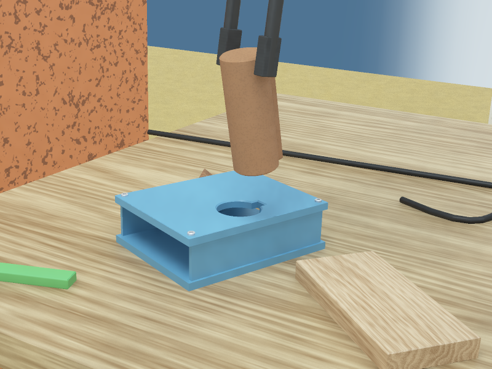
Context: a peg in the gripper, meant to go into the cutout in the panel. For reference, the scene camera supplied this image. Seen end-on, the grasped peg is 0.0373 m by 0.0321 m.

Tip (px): (256, 167)
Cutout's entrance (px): (238, 208)
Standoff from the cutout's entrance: 40.1 mm
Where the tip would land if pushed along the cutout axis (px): (254, 220)

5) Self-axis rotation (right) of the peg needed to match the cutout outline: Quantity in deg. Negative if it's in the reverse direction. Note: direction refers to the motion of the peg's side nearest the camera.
0

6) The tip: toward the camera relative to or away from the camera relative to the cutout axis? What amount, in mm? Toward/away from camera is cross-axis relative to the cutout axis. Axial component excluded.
Toward, 24.4 mm

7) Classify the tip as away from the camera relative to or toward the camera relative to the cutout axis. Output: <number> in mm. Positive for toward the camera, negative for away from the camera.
+24.4

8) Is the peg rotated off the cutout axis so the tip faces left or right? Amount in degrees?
Right, 8°

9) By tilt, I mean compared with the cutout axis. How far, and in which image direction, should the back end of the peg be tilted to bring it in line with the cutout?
8° to the right

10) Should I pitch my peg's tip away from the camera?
No.
